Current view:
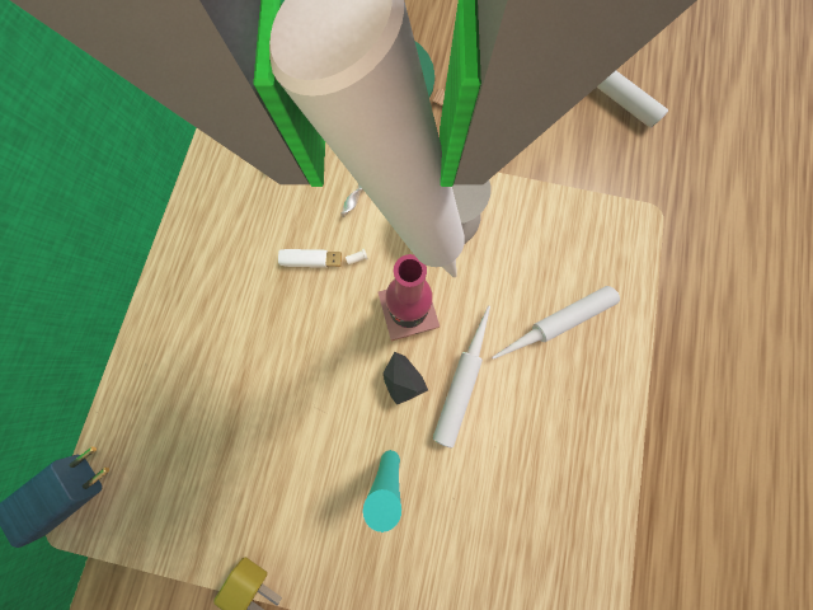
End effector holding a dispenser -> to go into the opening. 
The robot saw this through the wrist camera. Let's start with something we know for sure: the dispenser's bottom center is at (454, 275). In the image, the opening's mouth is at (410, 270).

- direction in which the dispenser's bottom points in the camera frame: [0.27, 0.16, 0.95]
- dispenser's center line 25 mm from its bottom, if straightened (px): (464, 258)
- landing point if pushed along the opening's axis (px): (454, 275)
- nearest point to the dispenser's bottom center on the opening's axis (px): (410, 270)

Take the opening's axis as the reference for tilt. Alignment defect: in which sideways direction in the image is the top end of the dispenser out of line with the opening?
Left

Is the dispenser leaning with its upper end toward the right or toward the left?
Its upper end is leaning toward the left.

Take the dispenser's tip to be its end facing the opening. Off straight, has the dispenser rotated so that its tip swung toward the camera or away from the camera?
Away from the camera

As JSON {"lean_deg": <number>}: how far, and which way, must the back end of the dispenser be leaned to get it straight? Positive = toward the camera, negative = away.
{"lean_deg": -5}
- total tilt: 16 deg
